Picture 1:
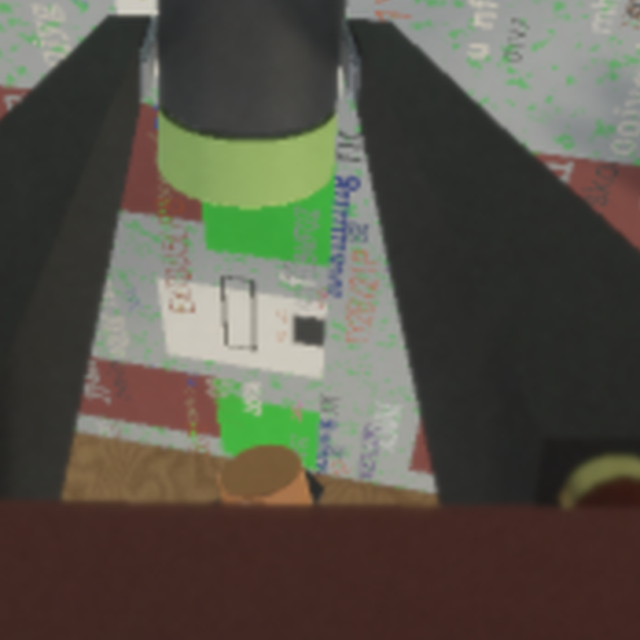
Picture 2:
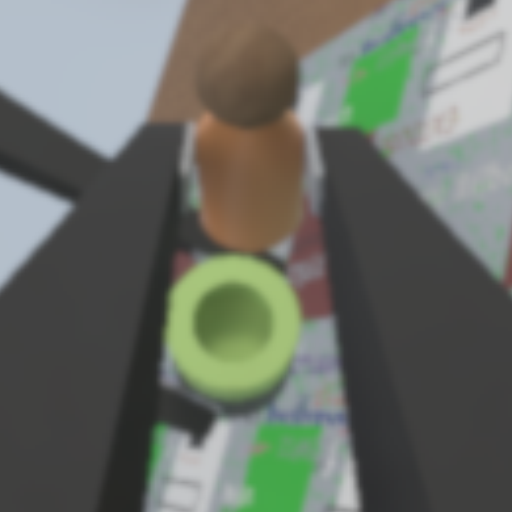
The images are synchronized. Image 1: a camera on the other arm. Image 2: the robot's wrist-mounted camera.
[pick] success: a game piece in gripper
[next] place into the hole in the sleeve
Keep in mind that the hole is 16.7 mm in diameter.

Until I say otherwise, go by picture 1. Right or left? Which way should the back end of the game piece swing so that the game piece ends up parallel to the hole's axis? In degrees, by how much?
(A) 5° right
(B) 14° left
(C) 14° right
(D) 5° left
B
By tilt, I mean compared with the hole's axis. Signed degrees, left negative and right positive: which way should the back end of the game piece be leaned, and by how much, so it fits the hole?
-14°
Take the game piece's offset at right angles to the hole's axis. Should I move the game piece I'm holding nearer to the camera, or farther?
I should move it nearer.
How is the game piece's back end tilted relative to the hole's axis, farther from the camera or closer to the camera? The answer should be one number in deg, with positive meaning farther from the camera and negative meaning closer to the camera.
-9
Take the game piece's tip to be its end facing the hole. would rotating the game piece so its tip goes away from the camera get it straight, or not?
no
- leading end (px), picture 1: (259, 468)
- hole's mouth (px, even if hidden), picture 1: (246, 165)
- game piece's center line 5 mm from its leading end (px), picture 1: (265, 492)
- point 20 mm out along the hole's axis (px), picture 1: (243, 273)
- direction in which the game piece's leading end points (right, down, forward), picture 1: [-0.22, -0.95, -0.21]
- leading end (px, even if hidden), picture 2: (251, 210)
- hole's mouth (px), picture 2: (233, 321)
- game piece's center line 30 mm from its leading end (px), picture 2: (247, 77)
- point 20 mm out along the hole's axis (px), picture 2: (233, 297)
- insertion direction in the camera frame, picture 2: [0.00, 0.40, 0.92]
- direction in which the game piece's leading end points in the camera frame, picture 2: [0.03, 0.64, 0.77]
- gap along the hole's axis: 62.2 mm
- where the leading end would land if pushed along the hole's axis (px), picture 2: (246, 308)
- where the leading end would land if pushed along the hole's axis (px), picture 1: (269, 162)
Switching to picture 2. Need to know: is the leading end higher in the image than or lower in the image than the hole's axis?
higher
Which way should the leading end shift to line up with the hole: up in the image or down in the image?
down
